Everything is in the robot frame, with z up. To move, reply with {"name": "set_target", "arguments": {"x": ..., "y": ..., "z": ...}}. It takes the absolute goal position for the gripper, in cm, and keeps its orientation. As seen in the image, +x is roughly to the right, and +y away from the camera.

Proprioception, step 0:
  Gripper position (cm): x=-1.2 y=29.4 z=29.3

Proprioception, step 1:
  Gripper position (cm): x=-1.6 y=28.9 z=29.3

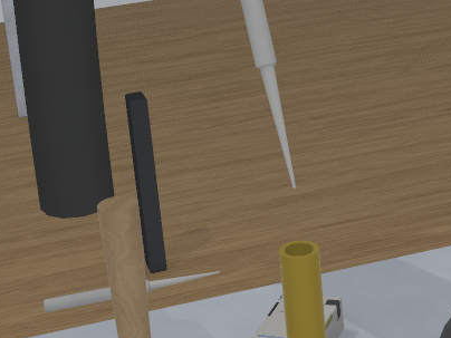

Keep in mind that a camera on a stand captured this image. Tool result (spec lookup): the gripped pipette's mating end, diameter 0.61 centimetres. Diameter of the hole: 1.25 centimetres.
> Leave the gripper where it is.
{"name": "set_target", "arguments": {"x": -1.6, "y": 28.9, "z": 29.3}}

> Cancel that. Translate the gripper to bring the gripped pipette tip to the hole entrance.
{"name": "set_target", "arguments": {"x": -1.6, "y": 28.1, "z": 26.9}}

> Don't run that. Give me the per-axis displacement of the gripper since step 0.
x=-0.4 y=-0.5 z=0.0
